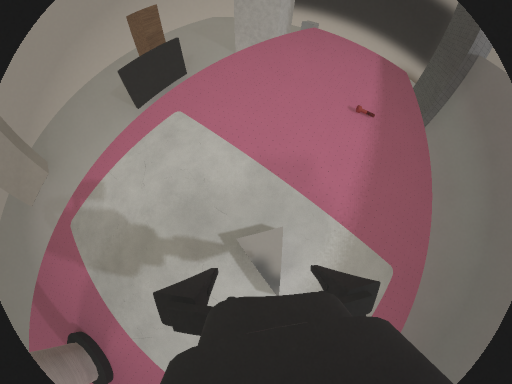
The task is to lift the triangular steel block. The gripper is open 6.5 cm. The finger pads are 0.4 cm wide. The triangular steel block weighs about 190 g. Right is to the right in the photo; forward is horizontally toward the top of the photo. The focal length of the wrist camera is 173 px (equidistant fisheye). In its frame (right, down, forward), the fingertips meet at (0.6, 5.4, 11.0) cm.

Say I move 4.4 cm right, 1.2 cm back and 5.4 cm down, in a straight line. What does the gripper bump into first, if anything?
The triangular steel block

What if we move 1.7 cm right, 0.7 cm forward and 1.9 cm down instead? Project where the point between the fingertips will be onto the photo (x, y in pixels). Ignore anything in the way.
(284, 260)

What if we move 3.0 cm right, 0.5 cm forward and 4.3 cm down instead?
(292, 262)

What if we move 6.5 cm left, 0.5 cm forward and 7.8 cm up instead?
(94, 244)

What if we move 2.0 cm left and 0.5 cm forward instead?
(236, 264)
